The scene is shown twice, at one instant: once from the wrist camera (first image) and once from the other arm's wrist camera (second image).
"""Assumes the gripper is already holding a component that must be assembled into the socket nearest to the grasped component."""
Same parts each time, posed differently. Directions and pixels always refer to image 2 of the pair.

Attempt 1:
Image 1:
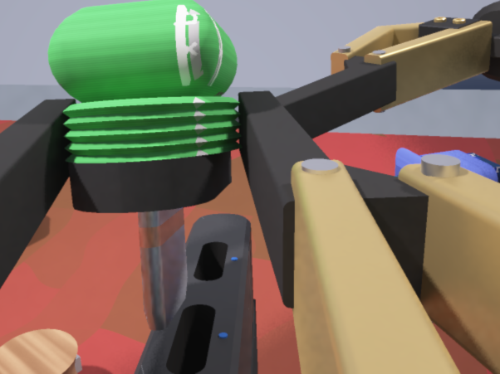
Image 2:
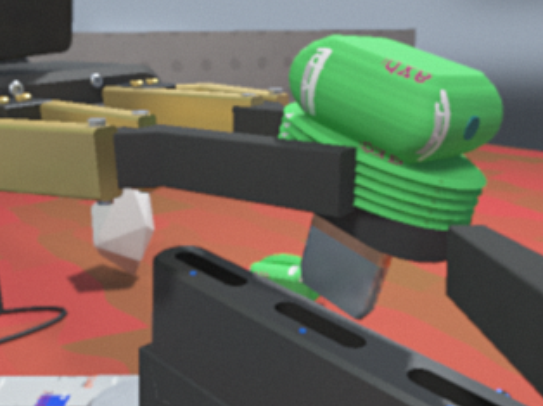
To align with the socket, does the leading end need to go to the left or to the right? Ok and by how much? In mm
3 mm left
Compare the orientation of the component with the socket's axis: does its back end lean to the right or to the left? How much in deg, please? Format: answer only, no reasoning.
7 degrees right
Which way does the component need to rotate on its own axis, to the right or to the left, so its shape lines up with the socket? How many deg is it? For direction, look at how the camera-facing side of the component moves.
3 degrees right
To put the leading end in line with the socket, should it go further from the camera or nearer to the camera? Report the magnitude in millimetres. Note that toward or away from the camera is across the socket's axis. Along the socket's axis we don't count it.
5 mm nearer
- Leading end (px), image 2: [331, 298]
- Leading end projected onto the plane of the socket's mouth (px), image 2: [329, 317]

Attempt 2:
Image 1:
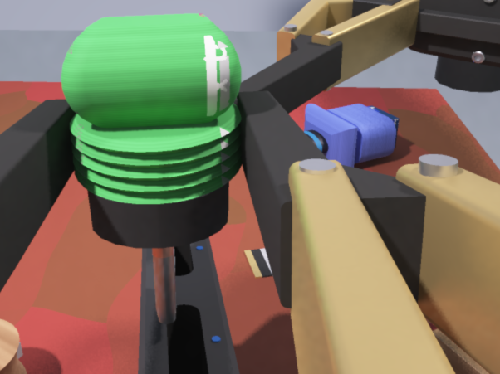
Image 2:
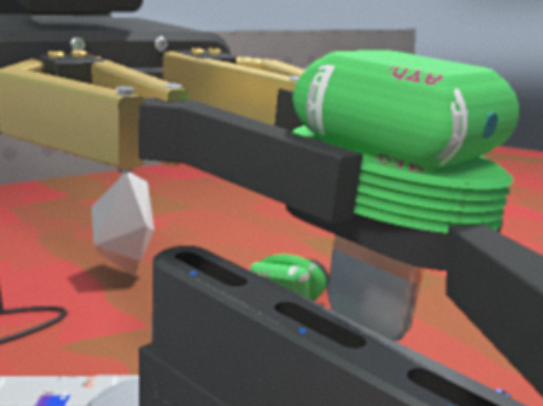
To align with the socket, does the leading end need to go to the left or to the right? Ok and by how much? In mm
13 mm left
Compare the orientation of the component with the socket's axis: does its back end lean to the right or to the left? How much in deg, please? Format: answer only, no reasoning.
0 degrees
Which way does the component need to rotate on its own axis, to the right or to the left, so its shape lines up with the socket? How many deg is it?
1 degree right
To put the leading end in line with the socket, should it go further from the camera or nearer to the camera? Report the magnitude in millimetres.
4 mm further
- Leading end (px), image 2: [364, 322]
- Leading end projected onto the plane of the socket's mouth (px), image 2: [362, 337]

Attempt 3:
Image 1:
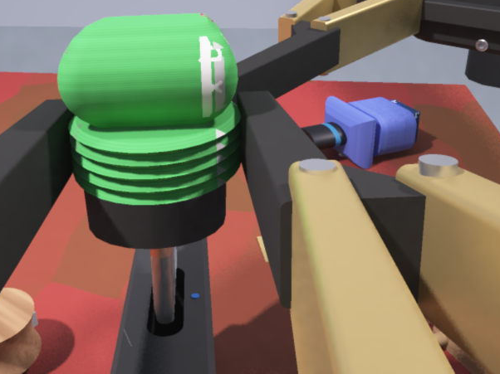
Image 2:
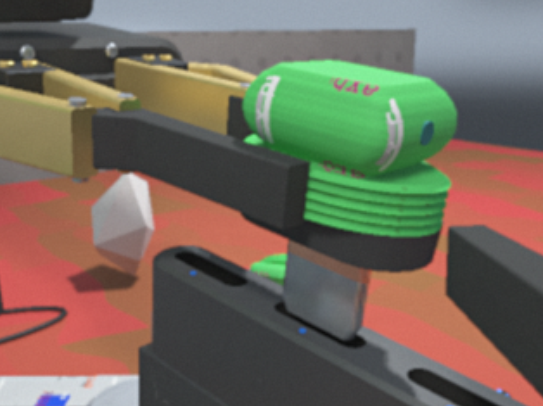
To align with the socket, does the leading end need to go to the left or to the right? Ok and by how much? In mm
0 mm
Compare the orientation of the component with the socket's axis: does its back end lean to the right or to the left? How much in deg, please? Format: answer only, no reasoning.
0 degrees
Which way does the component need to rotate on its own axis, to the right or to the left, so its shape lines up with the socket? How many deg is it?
0 degrees
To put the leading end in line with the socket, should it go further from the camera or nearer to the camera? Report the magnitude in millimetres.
0 mm
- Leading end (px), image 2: [318, 322]
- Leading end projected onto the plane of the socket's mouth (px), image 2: [318, 323]

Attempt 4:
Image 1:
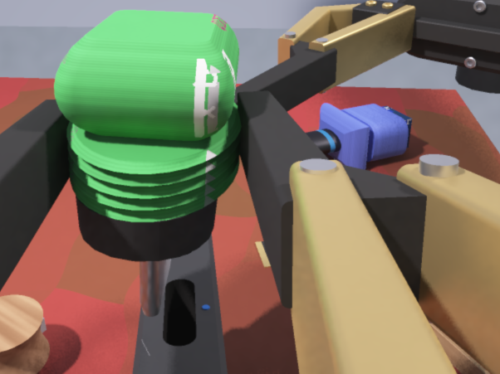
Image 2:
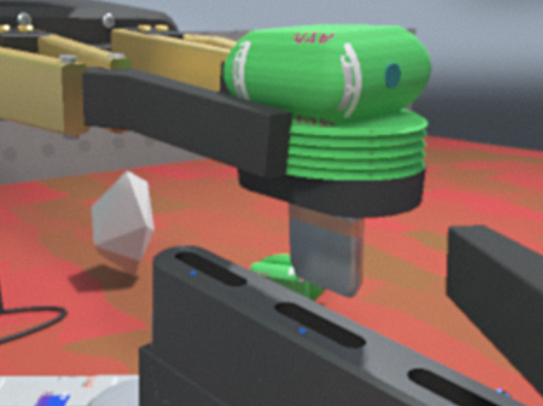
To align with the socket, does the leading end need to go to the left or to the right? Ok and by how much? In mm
0 mm
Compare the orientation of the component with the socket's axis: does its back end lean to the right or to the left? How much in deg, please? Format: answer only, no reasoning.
8 degrees left
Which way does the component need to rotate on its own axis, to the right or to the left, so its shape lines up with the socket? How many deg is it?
7 degrees right
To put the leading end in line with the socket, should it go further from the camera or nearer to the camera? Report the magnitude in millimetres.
6 mm nearer
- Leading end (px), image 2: [324, 284]
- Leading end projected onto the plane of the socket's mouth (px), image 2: [320, 313]

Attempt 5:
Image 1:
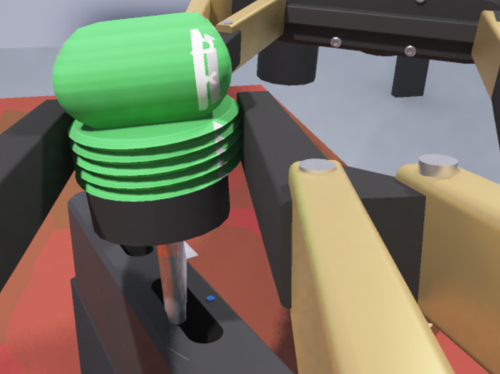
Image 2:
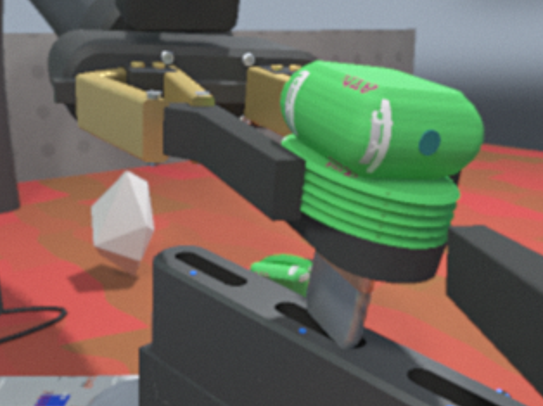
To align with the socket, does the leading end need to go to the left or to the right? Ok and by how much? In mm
3 mm left
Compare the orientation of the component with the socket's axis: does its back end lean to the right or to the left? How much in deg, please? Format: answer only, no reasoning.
3 degrees right
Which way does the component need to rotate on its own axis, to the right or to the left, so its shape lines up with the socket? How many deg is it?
24 degrees right
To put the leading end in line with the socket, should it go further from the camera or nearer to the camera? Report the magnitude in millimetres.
2 mm further
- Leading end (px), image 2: [329, 327]
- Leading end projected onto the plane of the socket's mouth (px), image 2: [329, 329]

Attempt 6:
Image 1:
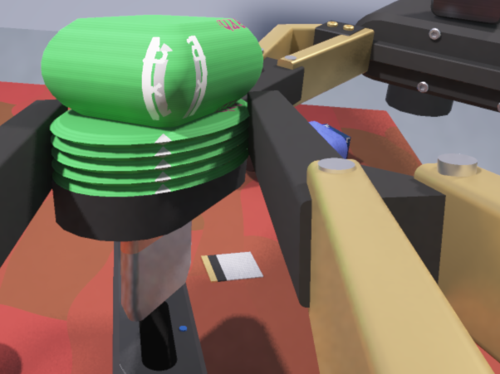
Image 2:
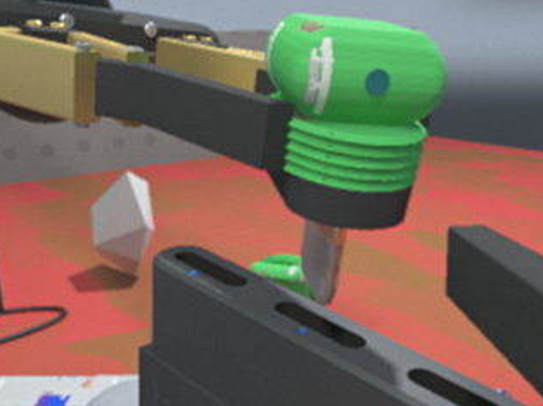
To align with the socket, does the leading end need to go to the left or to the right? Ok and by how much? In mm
2 mm right
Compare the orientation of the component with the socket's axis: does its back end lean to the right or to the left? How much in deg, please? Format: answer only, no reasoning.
1 degree right
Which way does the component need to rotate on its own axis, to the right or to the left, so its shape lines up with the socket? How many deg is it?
37 degrees right
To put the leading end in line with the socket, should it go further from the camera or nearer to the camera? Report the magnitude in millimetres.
1 mm nearer
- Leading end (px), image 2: [315, 285]
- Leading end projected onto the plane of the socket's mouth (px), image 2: [310, 320]
